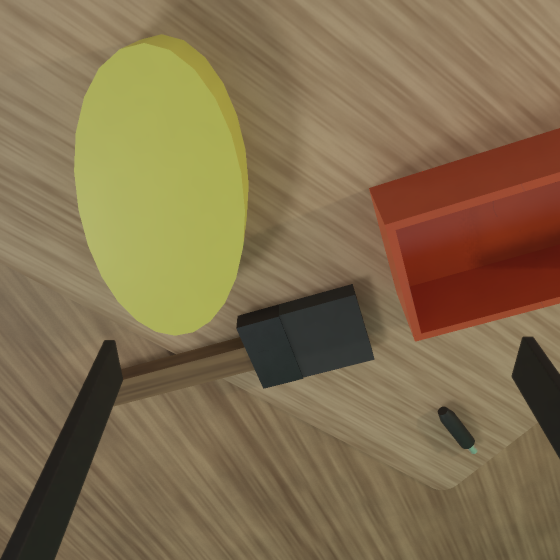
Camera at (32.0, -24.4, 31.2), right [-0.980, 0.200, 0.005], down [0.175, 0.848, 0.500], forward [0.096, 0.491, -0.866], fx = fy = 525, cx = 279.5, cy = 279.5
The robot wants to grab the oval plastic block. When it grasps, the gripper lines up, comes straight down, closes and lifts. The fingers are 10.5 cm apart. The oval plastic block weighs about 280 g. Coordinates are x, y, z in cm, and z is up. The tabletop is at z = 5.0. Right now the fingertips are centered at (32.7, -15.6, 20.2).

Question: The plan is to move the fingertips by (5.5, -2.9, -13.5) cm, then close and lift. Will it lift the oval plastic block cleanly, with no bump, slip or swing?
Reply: Yes

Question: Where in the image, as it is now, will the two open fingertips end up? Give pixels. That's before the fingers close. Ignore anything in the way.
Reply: (62, 150) and (285, 148)

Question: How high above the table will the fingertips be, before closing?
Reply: 1.7 cm

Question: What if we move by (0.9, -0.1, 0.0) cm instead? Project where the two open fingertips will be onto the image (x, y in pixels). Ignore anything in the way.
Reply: (85, 361) and (479, 358)

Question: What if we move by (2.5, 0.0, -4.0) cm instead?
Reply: (80, 296) and (393, 293)

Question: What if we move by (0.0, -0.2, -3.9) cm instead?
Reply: (149, 280) and (468, 277)

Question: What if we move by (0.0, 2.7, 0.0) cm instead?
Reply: (152, 430) and (513, 427)

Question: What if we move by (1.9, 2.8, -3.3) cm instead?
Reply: (121, 370) and (420, 367)

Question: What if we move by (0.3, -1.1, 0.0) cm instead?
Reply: (94, 327) and (505, 323)
